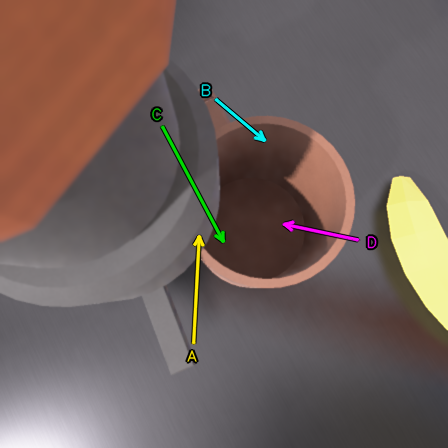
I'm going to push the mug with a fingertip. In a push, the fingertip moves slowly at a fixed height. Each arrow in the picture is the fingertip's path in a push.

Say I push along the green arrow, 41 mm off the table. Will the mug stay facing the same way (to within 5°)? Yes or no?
No
